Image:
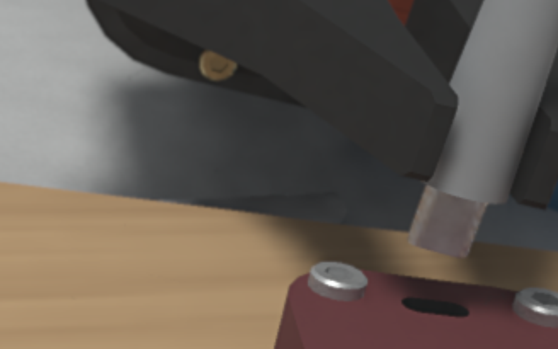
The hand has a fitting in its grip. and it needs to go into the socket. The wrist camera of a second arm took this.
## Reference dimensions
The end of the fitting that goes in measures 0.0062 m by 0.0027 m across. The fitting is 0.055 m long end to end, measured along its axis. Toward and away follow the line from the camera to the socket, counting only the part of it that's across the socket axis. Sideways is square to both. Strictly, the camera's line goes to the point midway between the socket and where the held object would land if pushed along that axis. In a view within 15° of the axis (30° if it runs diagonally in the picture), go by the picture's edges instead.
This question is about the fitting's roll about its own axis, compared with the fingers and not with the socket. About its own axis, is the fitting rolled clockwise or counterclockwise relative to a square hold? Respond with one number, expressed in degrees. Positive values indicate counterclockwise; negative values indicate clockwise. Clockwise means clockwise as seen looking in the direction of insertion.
-5

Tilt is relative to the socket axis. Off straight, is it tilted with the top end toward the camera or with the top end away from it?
Top away

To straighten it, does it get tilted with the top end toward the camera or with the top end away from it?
Top toward

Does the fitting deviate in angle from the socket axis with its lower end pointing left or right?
left

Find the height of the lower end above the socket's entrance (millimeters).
6.5 mm

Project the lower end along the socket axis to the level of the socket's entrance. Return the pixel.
x=420, y=305

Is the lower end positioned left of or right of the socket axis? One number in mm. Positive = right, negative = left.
-1.5

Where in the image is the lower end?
x=436, y=248

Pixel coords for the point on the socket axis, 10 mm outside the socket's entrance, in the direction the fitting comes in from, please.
x=460, y=220
